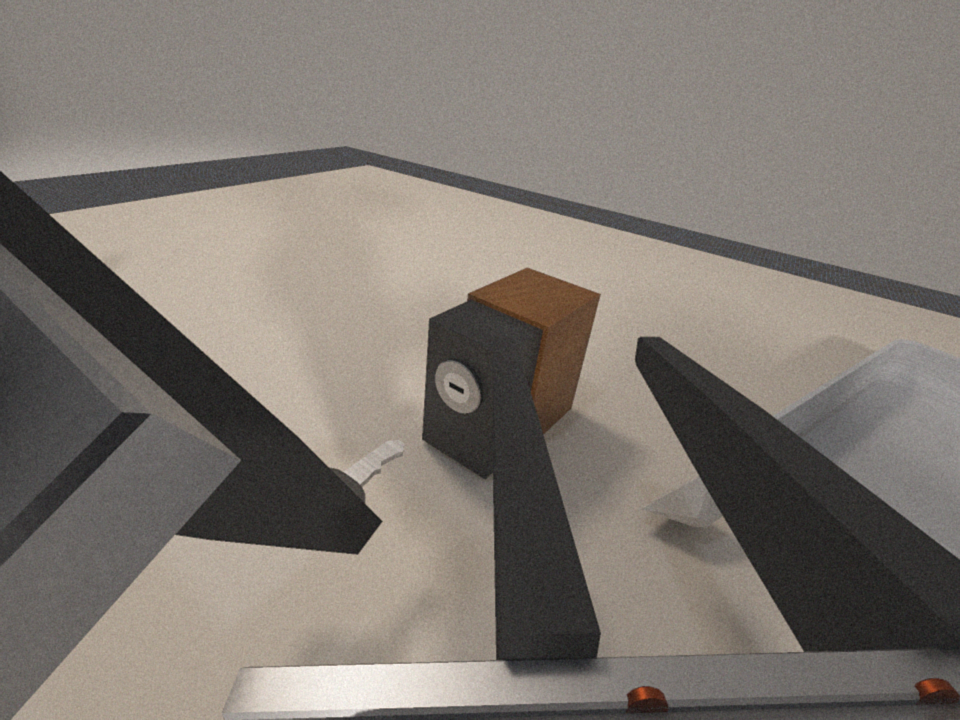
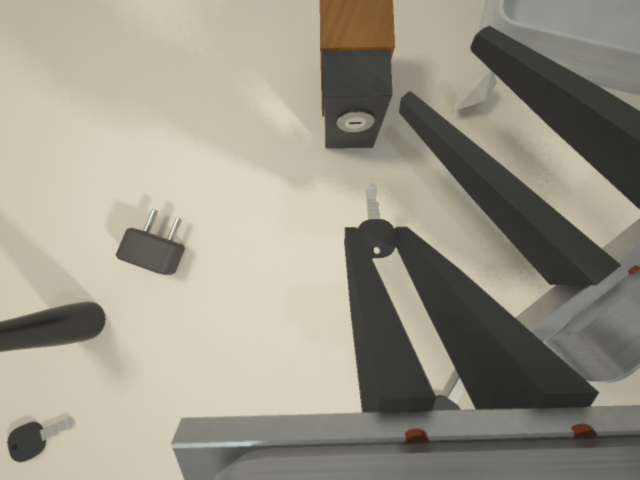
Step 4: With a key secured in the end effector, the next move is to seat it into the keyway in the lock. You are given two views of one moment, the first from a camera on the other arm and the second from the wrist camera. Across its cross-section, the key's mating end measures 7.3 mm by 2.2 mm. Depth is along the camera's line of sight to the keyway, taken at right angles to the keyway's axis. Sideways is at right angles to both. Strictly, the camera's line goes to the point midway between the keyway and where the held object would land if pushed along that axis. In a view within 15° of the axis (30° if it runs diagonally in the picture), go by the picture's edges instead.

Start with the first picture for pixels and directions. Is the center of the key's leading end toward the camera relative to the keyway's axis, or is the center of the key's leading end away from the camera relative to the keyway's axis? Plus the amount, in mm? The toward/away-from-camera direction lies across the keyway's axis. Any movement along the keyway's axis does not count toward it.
Toward, 6.3 mm
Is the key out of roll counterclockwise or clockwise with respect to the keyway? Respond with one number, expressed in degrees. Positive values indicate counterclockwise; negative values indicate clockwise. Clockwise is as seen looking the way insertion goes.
-3
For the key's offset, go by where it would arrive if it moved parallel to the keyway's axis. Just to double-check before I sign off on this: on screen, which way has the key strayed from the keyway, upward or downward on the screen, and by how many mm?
Downward, 6.0 mm
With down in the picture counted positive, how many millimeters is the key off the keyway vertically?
6.0 mm
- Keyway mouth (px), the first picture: (456, 387)
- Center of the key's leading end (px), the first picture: (401, 444)
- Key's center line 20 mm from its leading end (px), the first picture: (356, 477)
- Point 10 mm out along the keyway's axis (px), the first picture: (440, 398)
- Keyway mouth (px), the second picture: (355, 123)
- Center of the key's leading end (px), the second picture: (371, 183)
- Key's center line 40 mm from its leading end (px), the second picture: (376, 249)
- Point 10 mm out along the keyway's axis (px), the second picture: (355, 138)
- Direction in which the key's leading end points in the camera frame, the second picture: [-0.05, -0.99, 0.13]
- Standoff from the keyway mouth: 39.7 mm
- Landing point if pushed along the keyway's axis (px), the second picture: (369, 121)
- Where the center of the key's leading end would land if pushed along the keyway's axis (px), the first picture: (473, 394)
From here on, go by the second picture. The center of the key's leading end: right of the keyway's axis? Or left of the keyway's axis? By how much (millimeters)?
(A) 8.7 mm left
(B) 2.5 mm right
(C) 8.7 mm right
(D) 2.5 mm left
C
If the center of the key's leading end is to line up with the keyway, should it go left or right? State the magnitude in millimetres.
Left, 8.7 mm
